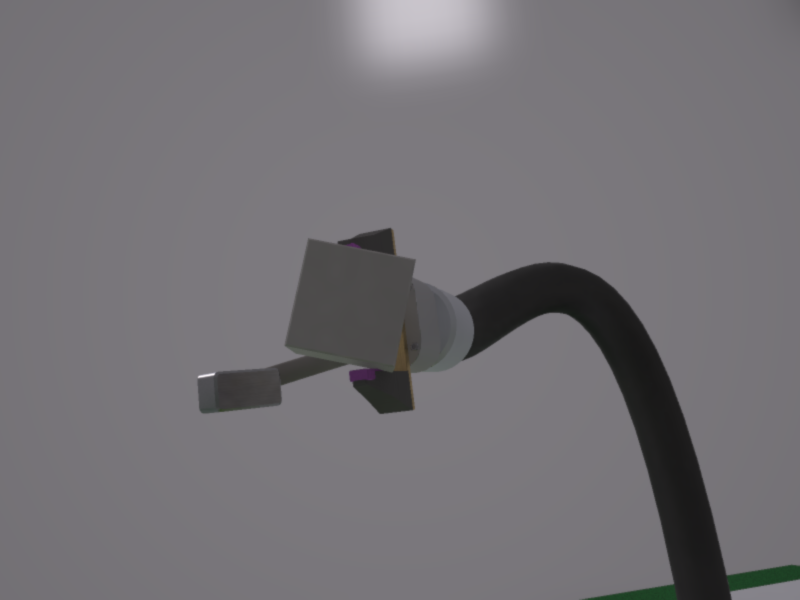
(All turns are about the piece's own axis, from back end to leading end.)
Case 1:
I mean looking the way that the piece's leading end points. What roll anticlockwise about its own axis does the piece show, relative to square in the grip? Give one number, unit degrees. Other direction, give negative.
+17.8
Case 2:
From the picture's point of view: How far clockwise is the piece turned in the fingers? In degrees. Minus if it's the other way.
+17.8
